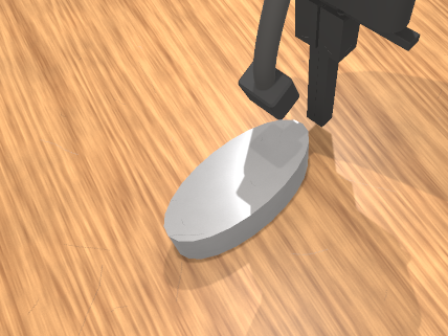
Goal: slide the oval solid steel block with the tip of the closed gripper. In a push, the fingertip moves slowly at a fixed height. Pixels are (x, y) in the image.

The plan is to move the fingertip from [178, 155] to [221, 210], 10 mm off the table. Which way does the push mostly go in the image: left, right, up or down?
down

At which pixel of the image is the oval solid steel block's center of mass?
[242, 187]

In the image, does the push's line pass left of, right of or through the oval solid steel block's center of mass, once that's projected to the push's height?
Left of it

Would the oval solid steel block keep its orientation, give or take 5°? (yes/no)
no
